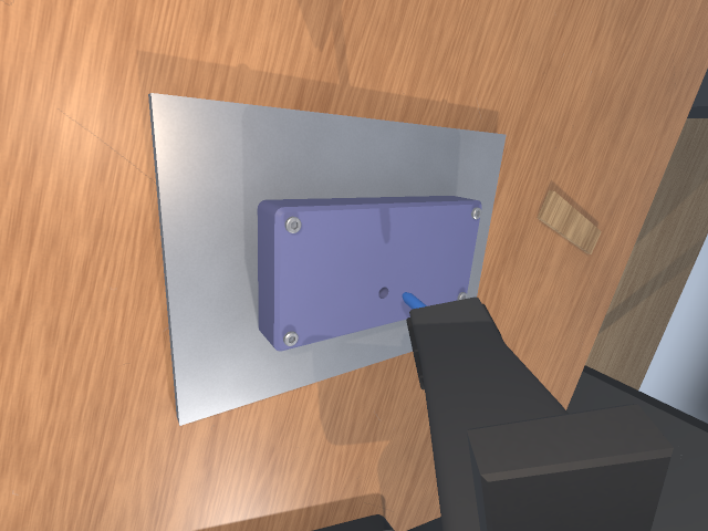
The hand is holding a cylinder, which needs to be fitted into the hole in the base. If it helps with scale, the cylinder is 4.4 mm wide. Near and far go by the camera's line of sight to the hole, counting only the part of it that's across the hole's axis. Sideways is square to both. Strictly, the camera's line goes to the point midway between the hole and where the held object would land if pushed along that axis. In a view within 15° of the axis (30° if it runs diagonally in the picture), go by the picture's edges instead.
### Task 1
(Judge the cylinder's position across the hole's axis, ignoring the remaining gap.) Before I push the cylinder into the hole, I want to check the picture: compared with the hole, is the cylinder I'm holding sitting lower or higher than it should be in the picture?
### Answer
higher
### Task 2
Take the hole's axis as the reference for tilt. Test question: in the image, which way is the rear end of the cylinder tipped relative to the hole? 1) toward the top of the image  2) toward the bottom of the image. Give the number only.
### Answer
2
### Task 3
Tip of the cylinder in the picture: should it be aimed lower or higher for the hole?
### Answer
lower
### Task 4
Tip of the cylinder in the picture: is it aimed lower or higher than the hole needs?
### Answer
higher
